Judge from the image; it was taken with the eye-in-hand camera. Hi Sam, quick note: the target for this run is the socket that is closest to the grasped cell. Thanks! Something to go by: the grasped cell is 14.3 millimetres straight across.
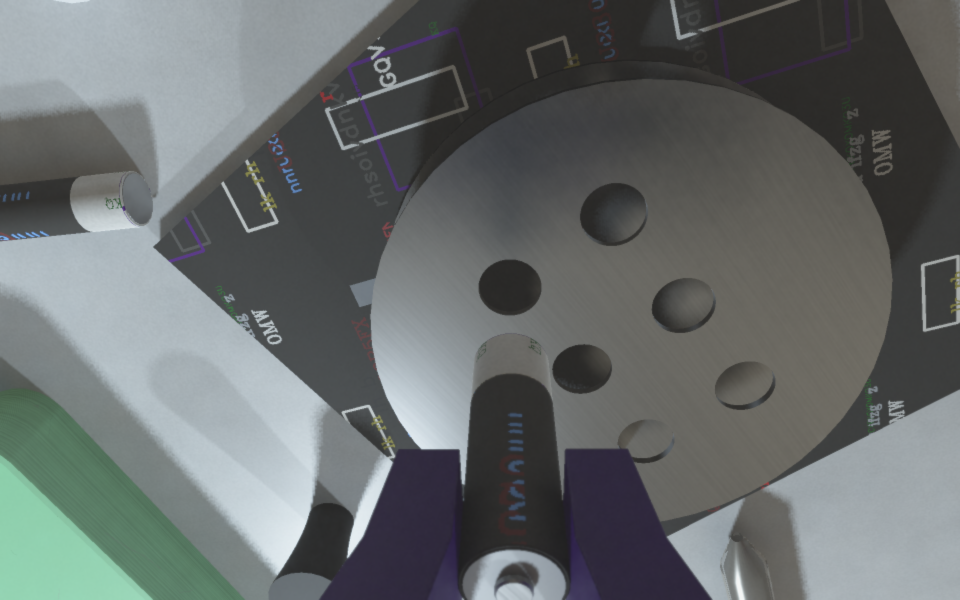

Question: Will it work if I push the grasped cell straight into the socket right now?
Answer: Yes. It's lined up and straight, so guide it straight in.
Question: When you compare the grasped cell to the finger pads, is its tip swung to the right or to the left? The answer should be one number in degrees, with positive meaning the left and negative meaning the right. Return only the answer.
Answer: 0
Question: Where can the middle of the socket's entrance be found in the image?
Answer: [509, 288]
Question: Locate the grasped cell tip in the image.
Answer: [511, 364]
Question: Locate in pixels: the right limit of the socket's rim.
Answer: [541, 287]
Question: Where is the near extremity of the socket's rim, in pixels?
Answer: [509, 259]
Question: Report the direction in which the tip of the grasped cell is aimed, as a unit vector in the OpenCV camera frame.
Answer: [0.03, -0.47, 0.88]
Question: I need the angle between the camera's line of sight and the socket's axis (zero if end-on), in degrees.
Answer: 27
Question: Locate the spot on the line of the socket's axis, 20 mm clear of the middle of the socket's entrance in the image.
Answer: [510, 332]
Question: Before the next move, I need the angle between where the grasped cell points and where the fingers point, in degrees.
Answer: 0
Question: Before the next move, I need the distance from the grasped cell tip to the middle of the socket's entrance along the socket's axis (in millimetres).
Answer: 32.1
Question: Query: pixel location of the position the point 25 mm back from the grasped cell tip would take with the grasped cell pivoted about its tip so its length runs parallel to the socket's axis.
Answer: [512, 452]
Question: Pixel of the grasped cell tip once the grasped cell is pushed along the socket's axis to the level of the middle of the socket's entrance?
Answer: [510, 287]
